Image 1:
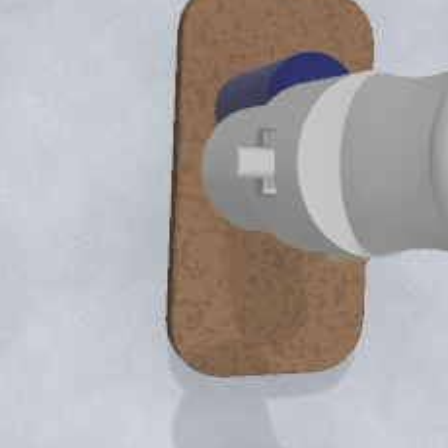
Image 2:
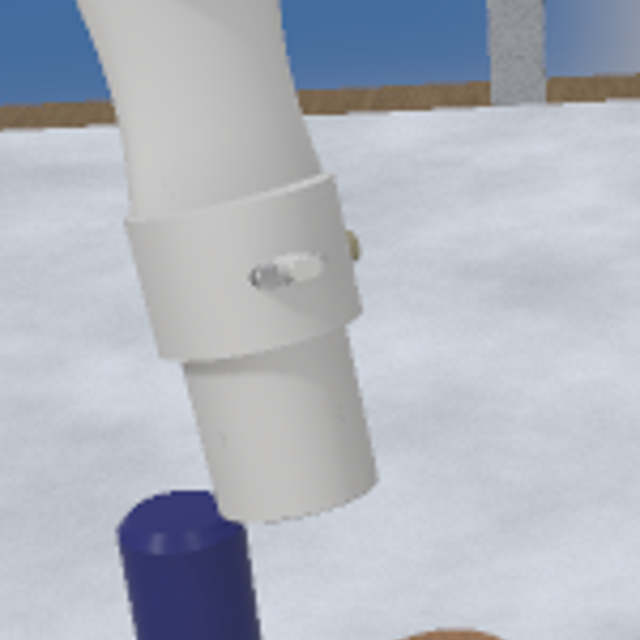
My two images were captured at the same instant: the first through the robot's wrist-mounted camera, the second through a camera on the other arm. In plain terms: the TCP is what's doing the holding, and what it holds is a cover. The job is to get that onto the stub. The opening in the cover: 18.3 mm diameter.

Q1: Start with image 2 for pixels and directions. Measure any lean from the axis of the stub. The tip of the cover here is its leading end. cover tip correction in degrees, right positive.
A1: -6
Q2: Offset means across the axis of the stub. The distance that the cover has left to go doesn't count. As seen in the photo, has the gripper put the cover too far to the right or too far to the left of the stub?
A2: It has put it too far to the right.
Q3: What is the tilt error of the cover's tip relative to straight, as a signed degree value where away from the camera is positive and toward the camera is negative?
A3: -10°
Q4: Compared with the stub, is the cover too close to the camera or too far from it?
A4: Too close
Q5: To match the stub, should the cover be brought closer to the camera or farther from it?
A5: Farther
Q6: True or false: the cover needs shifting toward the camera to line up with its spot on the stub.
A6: False
